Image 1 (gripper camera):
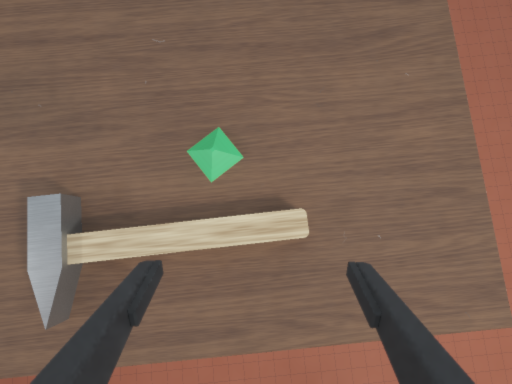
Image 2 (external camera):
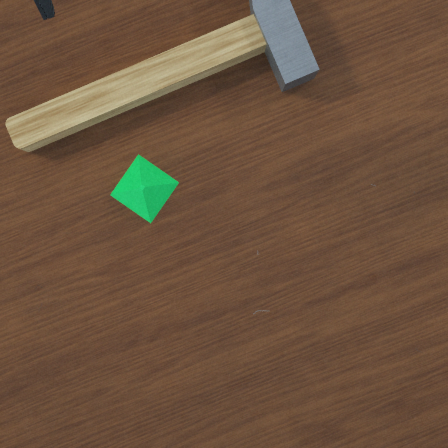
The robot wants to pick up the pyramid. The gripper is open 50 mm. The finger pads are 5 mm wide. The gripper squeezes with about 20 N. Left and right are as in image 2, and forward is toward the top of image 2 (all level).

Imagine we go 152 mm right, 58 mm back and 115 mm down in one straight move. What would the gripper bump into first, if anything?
Nothing
